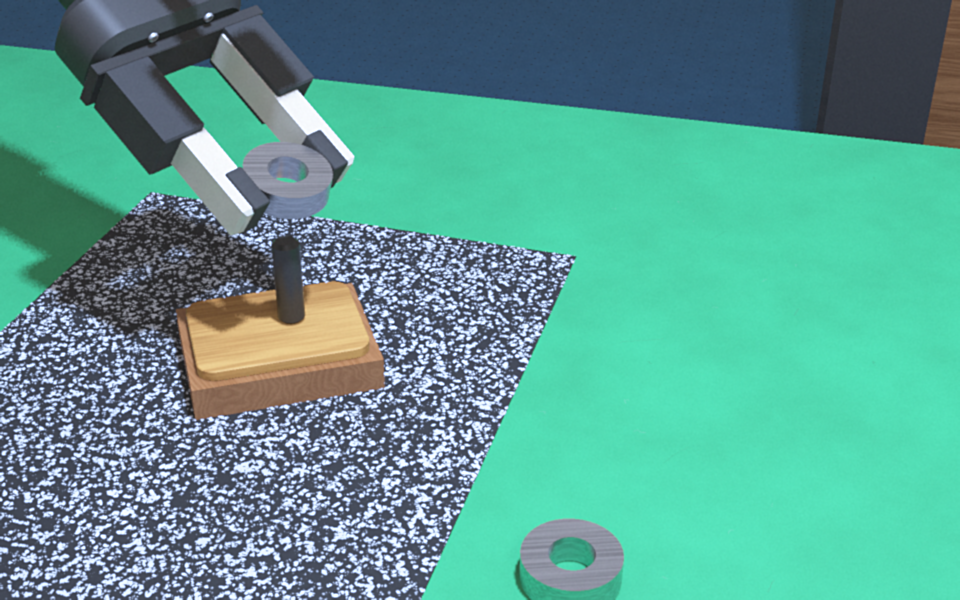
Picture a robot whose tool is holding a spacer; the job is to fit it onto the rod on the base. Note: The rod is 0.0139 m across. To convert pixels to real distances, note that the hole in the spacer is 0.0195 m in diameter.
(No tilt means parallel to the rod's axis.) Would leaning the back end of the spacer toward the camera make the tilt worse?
Yes

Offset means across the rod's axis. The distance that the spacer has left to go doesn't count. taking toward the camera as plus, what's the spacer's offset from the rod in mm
-4.9 mm

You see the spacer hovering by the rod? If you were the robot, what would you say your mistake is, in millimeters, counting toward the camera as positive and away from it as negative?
-4.9 mm

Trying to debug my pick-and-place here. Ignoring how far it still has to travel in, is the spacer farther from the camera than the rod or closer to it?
Farther

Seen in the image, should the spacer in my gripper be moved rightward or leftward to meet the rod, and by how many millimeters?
Leftward, 1.8 mm

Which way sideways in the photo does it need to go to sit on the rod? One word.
left

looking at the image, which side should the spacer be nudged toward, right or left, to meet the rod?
left

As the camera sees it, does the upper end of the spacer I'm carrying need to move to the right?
No

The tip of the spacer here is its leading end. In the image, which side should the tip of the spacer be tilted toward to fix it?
Right
